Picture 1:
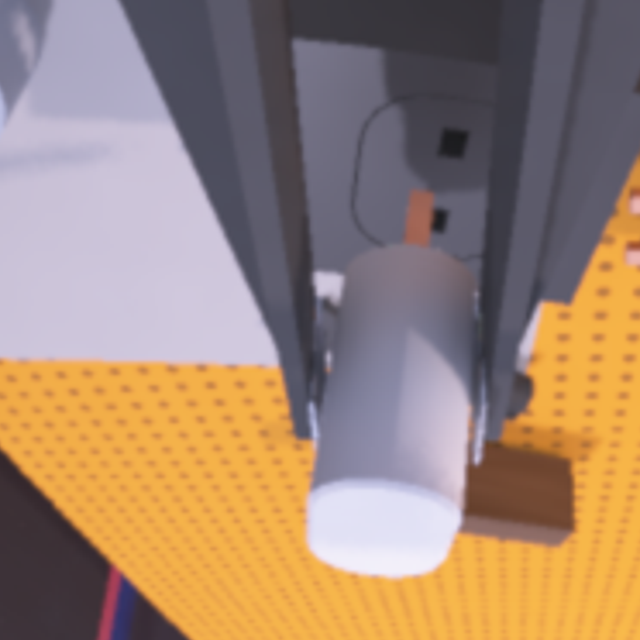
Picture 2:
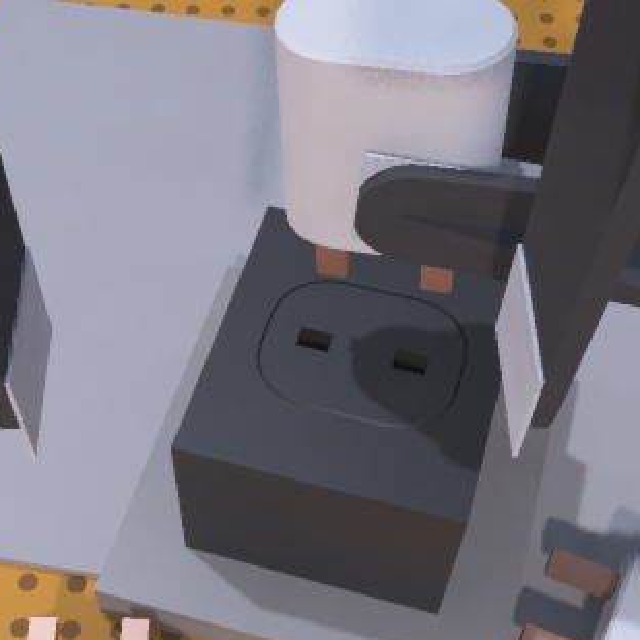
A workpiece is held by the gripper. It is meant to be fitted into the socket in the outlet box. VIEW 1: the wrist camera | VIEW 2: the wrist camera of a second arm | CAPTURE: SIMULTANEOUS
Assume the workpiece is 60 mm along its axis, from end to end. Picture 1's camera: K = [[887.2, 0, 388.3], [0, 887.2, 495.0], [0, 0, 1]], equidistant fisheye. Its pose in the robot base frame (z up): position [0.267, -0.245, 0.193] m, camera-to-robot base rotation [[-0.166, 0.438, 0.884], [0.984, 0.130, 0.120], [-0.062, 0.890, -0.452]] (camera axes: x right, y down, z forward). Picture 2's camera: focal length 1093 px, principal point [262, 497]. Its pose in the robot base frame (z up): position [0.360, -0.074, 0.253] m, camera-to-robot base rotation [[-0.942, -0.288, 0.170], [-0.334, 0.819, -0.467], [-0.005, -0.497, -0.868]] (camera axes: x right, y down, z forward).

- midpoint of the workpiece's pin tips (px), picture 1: [414, 238]
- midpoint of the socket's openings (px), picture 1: [443, 183]
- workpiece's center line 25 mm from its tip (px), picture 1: [401, 349]
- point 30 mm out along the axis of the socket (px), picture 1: [439, 294]
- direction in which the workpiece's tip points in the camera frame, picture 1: [0.10, -0.92, 0.39]
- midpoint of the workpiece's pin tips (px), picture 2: [384, 278]
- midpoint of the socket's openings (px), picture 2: [362, 350]
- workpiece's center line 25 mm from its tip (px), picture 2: [388, 184]
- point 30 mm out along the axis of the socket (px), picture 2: [373, 258]
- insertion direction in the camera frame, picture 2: [0.00, 0.50, 0.87]
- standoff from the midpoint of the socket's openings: 18.6 mm
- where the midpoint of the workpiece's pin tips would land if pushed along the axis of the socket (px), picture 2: [377, 333]
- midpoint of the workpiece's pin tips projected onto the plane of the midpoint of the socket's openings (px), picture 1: [418, 173]
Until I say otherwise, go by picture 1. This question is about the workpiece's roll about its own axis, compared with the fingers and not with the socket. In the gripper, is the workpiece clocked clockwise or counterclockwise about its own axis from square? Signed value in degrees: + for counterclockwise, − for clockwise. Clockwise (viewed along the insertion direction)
-6
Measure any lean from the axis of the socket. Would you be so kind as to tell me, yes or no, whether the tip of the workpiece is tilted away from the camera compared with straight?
No
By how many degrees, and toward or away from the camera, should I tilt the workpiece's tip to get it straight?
4 degrees, away from the camera.
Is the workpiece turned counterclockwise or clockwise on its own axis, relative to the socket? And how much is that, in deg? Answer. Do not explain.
2° counterclockwise
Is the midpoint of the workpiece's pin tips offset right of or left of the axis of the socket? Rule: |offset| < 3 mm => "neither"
left
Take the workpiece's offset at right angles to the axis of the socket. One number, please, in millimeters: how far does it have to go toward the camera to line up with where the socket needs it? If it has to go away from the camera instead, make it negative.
-2.6 mm
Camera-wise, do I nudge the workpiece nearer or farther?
farther
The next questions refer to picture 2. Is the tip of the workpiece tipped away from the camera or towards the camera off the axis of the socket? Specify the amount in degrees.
3° towards
